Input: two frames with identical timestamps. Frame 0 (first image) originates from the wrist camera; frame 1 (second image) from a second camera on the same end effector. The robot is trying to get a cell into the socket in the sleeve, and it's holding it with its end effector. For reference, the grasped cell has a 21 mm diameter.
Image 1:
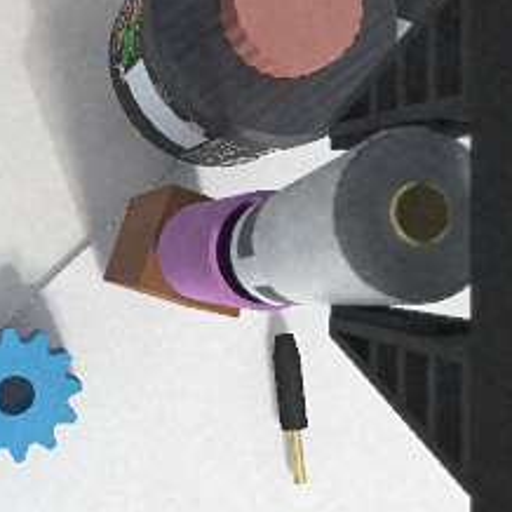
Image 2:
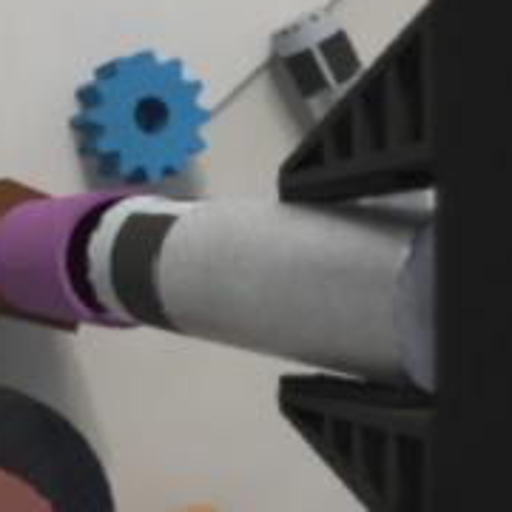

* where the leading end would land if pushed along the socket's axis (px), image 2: [122, 259]
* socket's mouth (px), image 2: [124, 259]
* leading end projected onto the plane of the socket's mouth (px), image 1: [269, 250]
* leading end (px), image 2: [142, 259]
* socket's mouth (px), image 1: [268, 250]
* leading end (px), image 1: [284, 250]
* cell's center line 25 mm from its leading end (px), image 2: [229, 271]
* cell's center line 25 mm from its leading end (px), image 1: [318, 241]
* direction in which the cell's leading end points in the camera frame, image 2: [-0.59, -0.09, 0.80]
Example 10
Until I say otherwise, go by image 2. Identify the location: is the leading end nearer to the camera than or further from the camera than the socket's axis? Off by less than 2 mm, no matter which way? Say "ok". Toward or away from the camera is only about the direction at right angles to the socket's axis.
ok
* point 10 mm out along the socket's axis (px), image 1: [285, 250]
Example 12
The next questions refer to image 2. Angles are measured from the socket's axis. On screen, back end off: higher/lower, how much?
Lower, 3°
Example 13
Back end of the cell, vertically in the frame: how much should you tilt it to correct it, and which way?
3°, up
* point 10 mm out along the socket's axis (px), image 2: [147, 259]
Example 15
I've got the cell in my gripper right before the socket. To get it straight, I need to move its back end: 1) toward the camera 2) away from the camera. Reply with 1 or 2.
1
